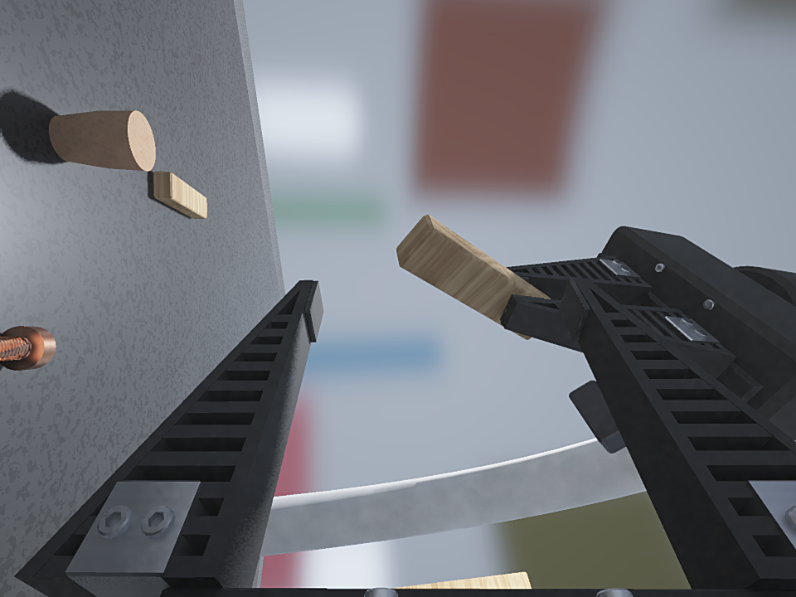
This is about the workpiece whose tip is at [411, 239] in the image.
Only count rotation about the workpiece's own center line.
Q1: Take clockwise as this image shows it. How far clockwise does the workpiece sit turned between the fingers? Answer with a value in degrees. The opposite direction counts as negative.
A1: 5
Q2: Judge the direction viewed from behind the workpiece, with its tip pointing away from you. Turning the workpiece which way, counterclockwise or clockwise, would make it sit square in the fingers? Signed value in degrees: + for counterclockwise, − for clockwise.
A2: -5
